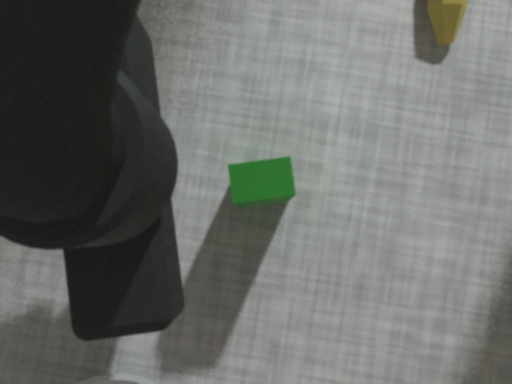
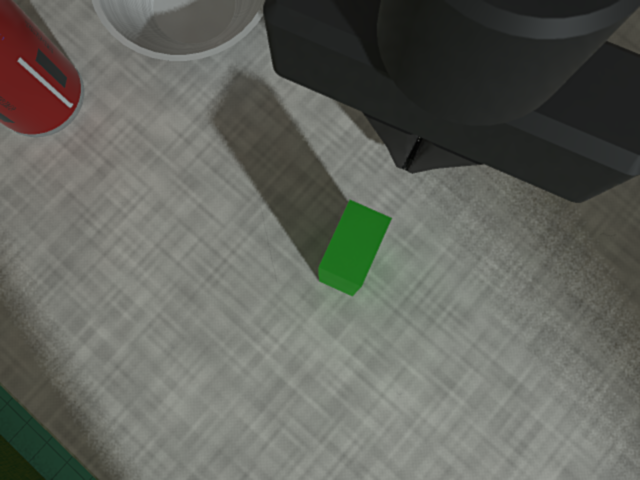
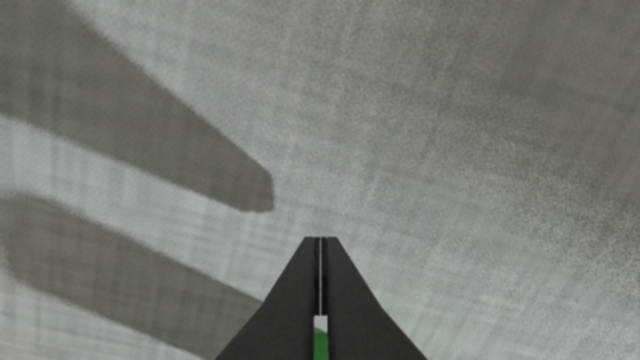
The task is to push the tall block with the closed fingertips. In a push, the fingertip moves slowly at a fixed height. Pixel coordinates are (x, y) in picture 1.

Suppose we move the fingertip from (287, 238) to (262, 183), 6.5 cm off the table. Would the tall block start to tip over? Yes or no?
Yes
